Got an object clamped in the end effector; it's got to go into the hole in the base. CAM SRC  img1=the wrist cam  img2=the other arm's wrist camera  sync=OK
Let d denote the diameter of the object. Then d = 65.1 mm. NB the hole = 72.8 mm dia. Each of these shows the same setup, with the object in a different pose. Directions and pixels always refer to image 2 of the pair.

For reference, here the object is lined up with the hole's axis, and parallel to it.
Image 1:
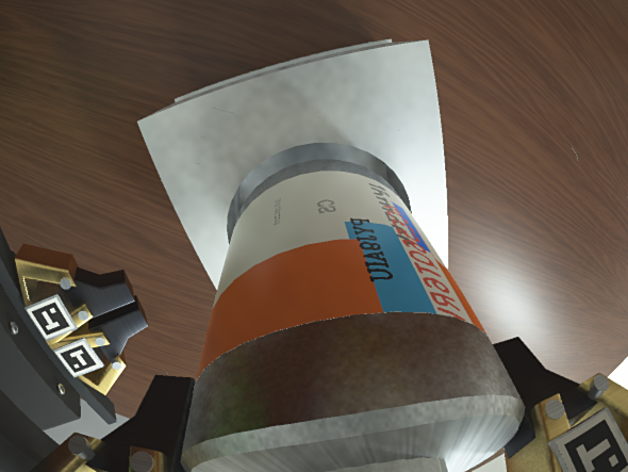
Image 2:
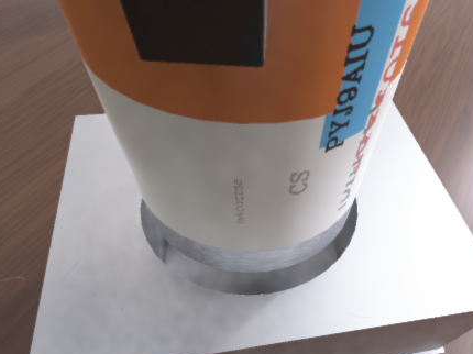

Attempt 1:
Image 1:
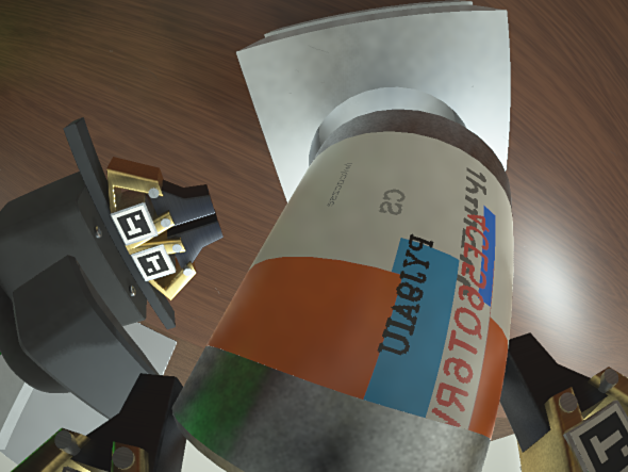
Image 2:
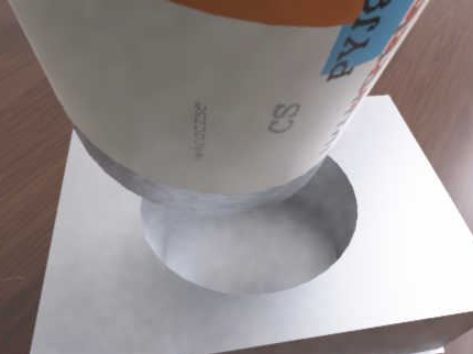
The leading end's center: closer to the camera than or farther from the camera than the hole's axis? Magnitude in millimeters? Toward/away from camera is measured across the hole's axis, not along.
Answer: Farther, 4.0 mm
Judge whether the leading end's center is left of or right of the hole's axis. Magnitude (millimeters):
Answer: Left, 9.8 mm
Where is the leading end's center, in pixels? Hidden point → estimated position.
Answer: [210, 103]
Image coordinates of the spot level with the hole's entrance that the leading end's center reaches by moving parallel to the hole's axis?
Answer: [221, 190]
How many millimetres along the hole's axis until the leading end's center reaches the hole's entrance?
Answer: 32.1 mm

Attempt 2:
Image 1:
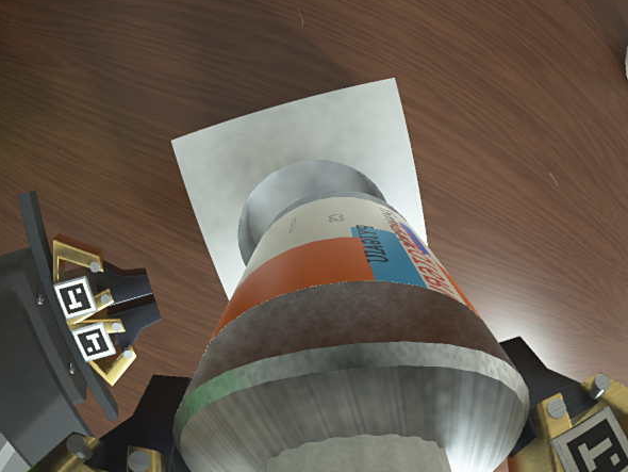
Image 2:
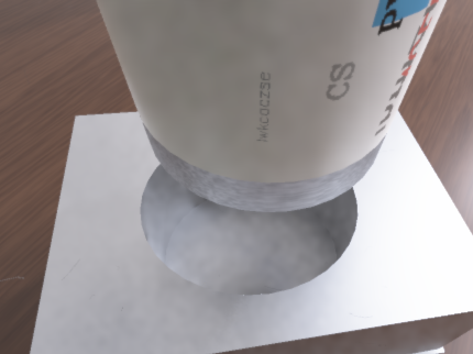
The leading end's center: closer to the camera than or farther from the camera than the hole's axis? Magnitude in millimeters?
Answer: Farther, 6.5 mm
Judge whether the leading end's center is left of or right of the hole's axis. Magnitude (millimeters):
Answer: Right, 4.6 mm
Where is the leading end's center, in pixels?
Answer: [266, 122]
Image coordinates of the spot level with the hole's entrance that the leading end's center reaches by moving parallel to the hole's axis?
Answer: [264, 184]
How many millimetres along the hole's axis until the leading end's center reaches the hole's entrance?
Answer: 24.6 mm

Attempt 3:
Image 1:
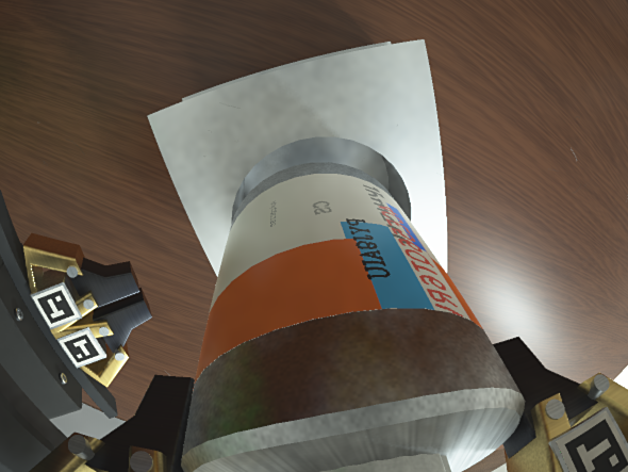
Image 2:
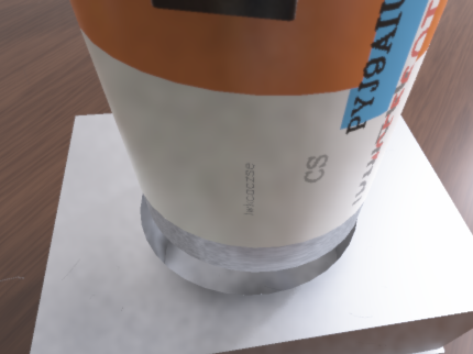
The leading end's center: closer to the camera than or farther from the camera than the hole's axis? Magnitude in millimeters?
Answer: Closer, 3.1 mm
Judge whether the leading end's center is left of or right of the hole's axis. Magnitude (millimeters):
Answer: Right, 1.7 mm
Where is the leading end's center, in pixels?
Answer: [256, 186]
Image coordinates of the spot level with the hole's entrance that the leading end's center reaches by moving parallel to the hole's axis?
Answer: [256, 205]
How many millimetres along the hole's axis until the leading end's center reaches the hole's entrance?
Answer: 8.8 mm

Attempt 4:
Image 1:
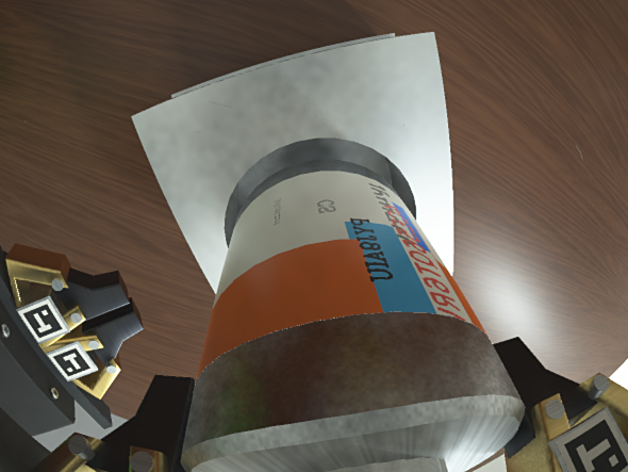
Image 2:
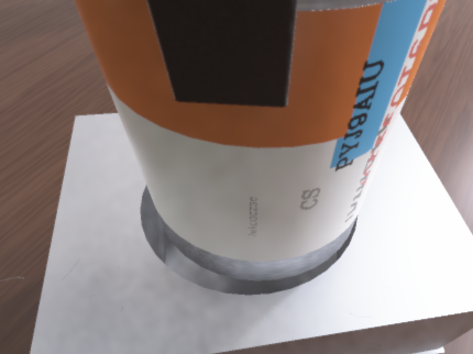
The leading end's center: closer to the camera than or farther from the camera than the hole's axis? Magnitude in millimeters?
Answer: Closer, 0.4 mm
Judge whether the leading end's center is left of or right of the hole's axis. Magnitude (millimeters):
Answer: Right, 2.7 mm
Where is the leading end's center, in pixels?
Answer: [259, 198]
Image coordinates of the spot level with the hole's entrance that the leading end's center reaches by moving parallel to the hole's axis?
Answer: [259, 199]
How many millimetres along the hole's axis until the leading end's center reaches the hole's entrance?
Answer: 0.2 mm
